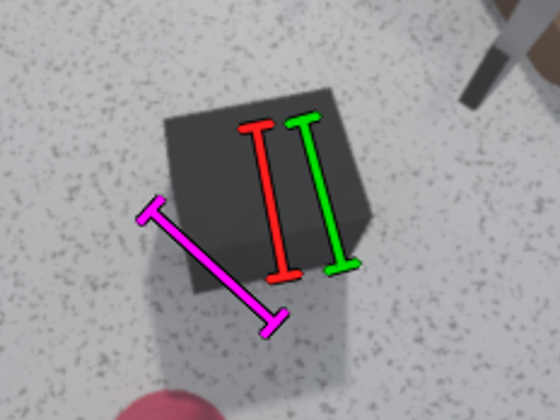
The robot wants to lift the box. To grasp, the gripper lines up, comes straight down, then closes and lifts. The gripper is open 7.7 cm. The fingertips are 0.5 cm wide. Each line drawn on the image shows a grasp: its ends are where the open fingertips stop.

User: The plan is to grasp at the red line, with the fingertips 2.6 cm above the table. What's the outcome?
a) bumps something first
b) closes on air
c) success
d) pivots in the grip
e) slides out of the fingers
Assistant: c
